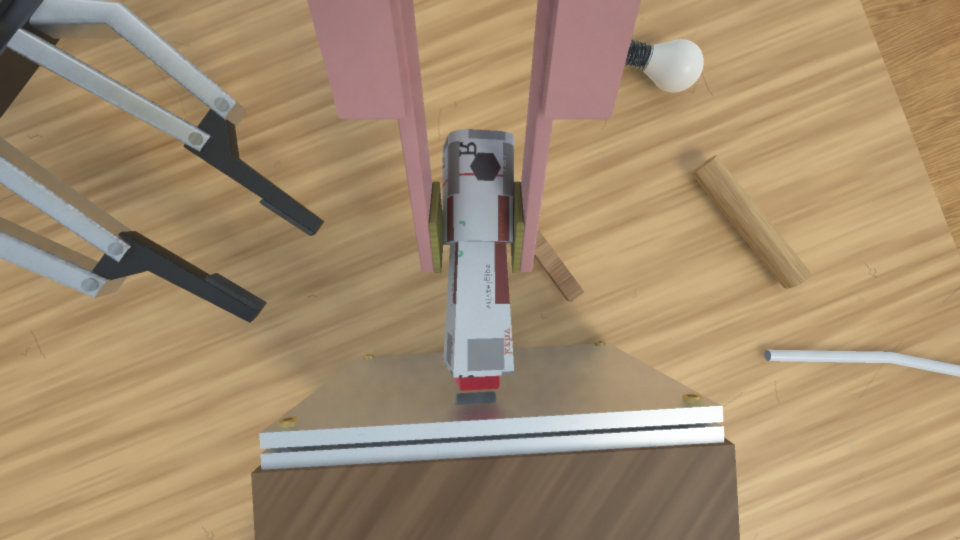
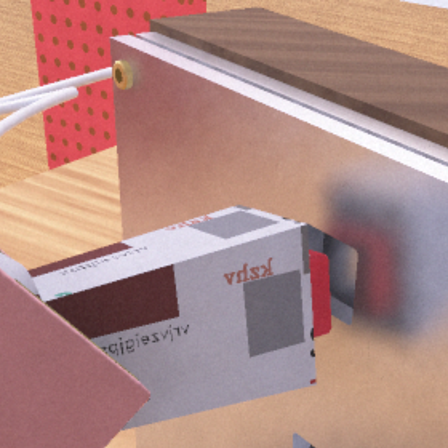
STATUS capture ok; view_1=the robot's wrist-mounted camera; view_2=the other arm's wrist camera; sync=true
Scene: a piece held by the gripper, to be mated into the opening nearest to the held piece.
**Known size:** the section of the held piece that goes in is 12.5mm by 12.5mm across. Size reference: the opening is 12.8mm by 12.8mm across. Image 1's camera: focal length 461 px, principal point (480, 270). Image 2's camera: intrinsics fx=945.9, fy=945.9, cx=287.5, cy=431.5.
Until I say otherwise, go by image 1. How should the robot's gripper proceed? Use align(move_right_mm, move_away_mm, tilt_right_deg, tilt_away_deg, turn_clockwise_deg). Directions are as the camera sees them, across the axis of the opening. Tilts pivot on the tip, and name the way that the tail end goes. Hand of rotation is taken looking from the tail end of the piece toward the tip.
align(-0.4, -1.1, -3, 0, 11)

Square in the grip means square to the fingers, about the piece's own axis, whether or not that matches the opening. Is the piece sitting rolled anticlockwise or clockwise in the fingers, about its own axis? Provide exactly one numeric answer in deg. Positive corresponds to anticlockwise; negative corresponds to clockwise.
11
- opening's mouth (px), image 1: (475, 397)
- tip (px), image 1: (476, 385)
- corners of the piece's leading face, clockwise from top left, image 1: (455, 381), (490, 379), (499, 388), (460, 390)
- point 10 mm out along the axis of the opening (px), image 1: (474, 366)
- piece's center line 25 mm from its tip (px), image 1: (476, 306)
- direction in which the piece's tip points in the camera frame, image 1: [0.00, 1.00, 0.00]
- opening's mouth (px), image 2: (327, 274)
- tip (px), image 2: (307, 285)
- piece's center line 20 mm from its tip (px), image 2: (194, 316)
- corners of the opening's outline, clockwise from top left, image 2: (304, 221), (358, 250), (351, 327), (300, 295)
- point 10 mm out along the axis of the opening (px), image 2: (276, 290)
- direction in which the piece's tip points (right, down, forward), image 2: [0.82, -0.30, 0.48]
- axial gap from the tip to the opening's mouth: 3.7 mm
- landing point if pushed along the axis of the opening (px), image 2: (325, 279)
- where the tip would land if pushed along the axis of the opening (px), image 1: (477, 396)
